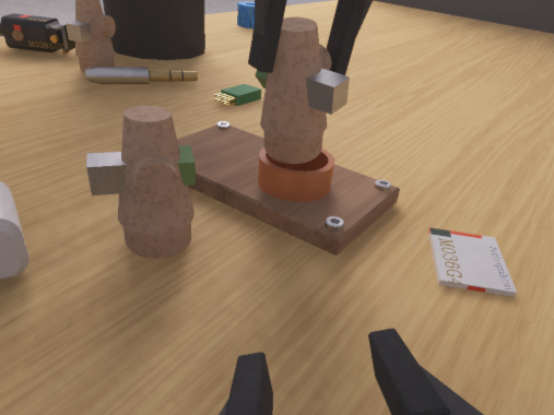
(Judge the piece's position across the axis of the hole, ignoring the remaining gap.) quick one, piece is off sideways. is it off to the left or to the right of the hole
to the left
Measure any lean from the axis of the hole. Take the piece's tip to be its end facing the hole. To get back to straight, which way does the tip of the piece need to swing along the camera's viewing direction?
Toward the camera
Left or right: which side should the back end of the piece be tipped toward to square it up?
Right
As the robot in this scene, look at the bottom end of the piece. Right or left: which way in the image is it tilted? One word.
right
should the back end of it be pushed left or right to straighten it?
right
